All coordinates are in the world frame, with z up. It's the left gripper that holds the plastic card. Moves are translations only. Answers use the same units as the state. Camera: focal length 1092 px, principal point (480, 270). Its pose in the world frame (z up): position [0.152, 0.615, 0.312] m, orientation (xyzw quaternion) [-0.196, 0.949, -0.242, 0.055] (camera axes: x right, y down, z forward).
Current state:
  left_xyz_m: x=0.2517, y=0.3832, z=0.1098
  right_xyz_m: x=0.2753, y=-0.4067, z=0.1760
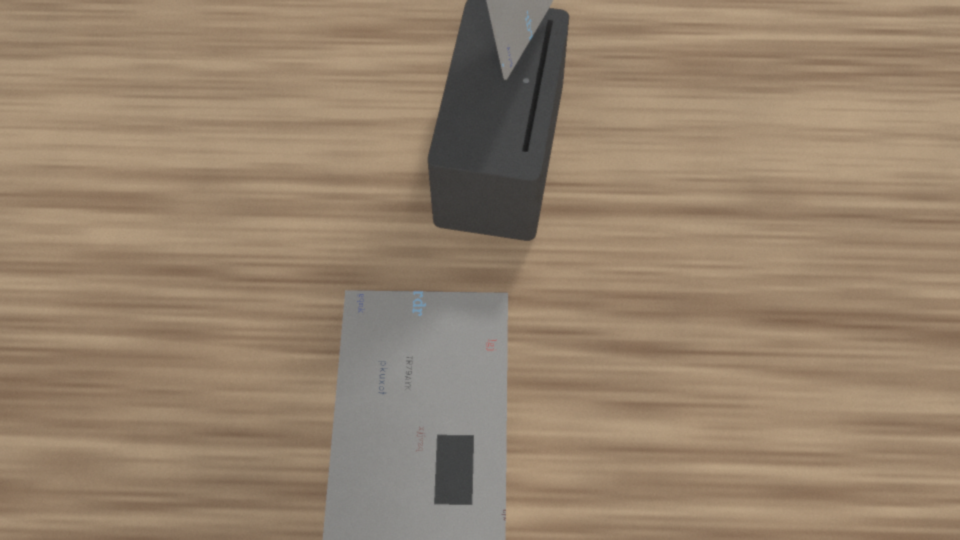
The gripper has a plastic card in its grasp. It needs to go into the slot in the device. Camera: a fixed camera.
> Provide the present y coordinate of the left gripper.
0.3832 m
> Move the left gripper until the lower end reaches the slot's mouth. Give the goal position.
x=0.2470, y=0.3884, z=0.0936
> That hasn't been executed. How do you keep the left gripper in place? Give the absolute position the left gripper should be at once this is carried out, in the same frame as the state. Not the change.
x=0.2517, y=0.3832, z=0.1098
